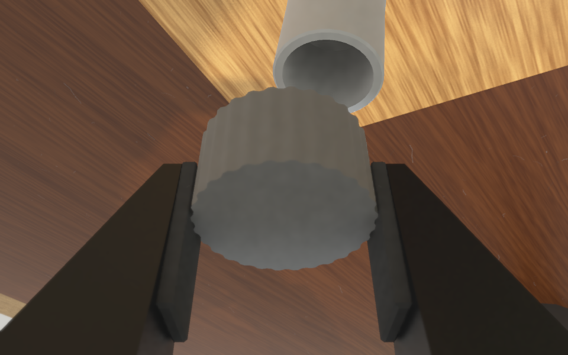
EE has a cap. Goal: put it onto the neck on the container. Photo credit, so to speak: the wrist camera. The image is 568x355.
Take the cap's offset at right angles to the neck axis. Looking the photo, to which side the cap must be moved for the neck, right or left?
Right

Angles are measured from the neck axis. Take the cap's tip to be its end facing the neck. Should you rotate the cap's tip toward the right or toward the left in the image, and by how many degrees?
Toward the right, 7°

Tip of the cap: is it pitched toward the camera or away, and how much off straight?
Away, 5°

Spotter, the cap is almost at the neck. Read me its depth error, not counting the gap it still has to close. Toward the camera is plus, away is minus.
-4.0 mm

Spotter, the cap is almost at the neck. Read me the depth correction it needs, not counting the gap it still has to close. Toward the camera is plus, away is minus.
+4.0 mm
